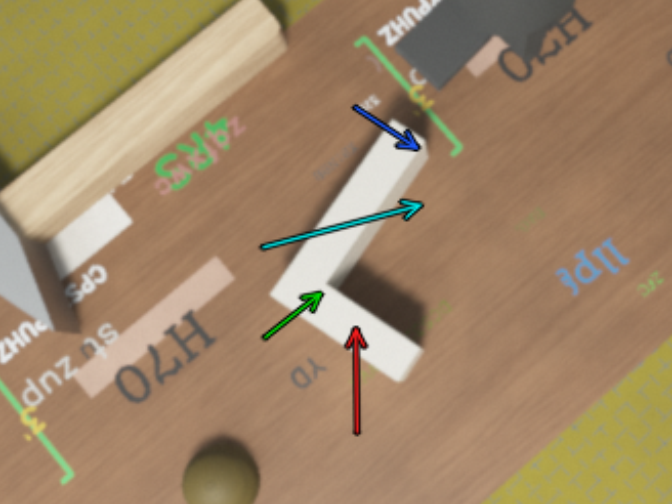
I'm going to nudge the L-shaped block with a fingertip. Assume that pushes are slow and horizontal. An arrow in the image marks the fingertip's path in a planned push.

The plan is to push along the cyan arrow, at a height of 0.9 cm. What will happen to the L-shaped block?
It slides, and turns clockwise by about 30° (seen from above).
